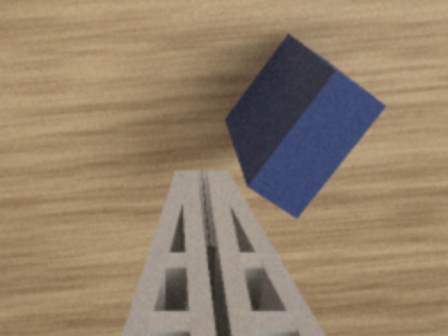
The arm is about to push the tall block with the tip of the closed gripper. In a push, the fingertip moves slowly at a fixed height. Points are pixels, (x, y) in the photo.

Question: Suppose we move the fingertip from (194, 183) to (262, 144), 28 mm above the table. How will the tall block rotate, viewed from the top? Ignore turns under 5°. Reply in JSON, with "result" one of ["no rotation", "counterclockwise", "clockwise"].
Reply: {"result": "counterclockwise"}
